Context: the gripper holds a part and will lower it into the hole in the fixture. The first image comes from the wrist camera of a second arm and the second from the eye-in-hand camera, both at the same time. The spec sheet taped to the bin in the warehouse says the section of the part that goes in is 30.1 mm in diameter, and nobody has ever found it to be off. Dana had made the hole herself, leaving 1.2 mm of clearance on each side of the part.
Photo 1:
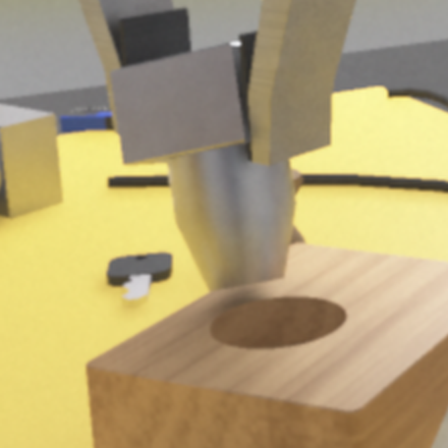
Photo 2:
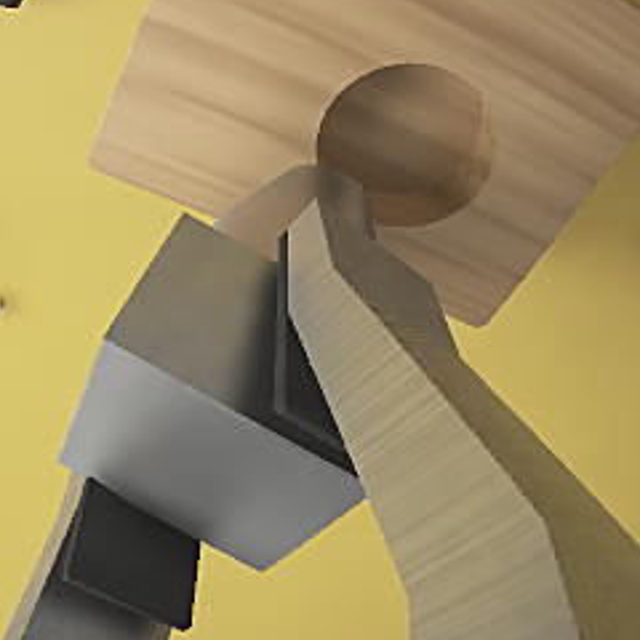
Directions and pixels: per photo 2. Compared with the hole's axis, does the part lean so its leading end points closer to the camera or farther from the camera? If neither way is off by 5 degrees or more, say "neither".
neither
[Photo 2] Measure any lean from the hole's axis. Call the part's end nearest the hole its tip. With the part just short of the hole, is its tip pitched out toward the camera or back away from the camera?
Out toward the camera
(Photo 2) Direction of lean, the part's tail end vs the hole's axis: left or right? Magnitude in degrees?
19 degrees left
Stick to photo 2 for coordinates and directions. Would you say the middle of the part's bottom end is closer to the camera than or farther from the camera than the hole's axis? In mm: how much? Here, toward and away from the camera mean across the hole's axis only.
6.6 mm farther
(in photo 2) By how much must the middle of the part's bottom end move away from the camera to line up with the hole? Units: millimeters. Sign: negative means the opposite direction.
-6.6
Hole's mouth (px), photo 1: (278, 321)
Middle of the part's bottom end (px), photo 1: (247, 284)
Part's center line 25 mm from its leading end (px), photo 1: (232, 186)
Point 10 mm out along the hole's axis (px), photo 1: (276, 282)
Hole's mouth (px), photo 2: (408, 149)
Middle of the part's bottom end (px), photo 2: (321, 208)
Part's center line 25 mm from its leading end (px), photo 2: (276, 305)
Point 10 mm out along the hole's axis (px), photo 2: (416, 177)
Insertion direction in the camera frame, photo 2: [0.12, -0.63, 0.76]
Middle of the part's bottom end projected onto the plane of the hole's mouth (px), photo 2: (321, 196)
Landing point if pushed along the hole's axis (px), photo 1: (248, 299)
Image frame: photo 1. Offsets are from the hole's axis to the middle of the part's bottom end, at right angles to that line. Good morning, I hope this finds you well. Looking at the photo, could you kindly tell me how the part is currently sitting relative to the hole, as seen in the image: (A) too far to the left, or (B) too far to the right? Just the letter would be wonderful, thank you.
A
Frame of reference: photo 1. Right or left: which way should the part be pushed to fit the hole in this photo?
It should be pushed to the right.
